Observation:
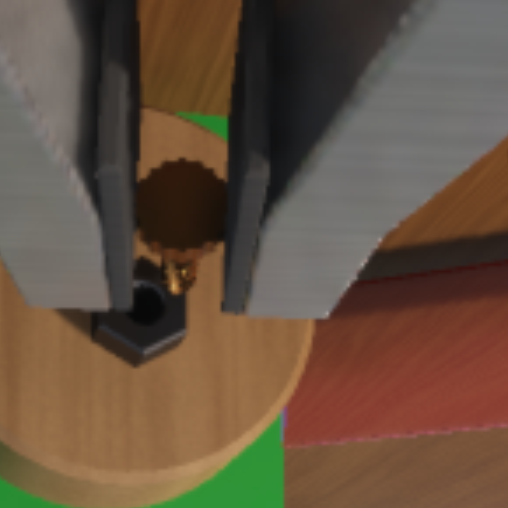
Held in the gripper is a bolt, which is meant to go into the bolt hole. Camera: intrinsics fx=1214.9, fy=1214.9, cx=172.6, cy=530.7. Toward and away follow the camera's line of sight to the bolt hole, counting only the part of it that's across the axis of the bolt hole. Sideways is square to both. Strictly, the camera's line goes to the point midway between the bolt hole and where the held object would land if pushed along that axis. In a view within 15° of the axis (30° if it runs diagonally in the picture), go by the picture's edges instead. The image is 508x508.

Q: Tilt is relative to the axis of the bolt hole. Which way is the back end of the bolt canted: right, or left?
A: It's canted left.

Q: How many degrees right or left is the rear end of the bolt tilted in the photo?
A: 10° left.

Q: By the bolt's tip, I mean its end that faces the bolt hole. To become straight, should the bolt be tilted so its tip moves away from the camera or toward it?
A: It should be tilted so its tip moves toward the camera.

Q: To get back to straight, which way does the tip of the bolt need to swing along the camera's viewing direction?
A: Toward the camera

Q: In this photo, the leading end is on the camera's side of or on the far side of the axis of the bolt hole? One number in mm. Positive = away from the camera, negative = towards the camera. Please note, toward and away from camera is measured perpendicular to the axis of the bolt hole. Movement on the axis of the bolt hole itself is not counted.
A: 3.9

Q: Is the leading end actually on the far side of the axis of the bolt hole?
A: yes
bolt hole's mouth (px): [143, 303]
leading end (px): [179, 277]
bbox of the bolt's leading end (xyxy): [161, 260, 196, 294]
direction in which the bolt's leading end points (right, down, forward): [-0.01, 0.15, 0.99]
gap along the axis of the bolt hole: 2.5 mm
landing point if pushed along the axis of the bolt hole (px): [174, 285]
